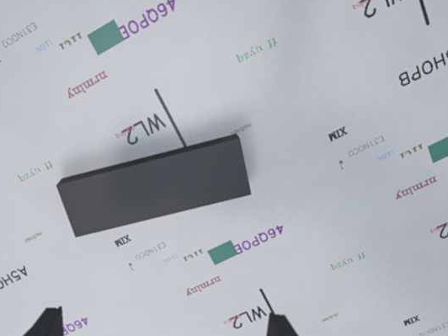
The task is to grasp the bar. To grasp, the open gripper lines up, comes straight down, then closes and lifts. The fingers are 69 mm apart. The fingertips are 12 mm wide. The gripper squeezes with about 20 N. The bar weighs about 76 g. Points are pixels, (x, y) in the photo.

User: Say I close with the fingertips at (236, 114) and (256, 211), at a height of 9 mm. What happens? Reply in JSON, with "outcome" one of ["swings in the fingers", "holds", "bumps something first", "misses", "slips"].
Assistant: {"outcome": "holds"}
